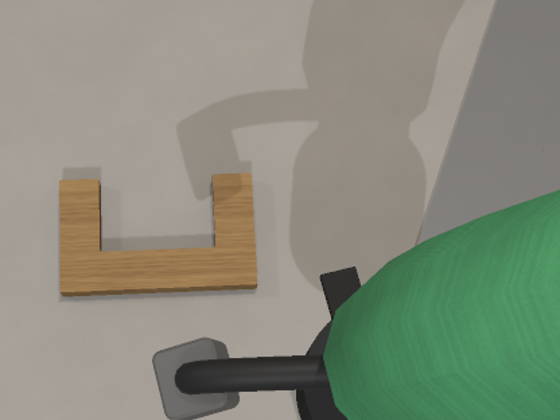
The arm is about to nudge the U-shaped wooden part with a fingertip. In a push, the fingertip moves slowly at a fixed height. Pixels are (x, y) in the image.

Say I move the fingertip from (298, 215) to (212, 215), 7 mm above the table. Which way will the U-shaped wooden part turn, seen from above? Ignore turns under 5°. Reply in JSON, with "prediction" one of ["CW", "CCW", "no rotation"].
{"prediction": "CCW"}
